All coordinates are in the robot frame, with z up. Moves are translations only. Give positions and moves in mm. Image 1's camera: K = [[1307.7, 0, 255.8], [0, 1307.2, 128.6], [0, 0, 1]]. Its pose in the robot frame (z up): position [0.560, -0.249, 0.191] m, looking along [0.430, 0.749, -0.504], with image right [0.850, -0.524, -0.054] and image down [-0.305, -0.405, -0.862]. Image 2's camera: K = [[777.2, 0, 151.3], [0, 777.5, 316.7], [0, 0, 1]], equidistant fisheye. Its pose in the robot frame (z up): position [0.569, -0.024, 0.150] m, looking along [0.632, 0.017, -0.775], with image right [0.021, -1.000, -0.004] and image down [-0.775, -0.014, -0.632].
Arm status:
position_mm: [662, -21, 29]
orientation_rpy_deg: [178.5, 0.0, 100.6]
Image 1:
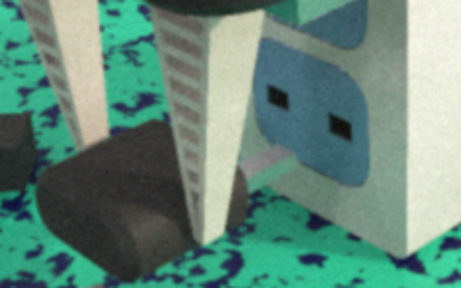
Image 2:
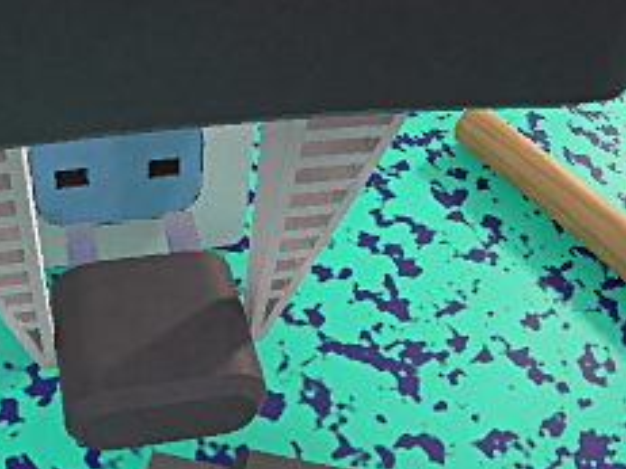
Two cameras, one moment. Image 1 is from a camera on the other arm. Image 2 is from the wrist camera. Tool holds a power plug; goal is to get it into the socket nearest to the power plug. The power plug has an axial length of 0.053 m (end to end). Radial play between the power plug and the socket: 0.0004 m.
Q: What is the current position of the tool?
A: [662, -21, 29]
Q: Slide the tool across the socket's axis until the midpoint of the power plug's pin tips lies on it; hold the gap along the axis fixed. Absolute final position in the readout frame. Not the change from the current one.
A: [662, -21, 29]
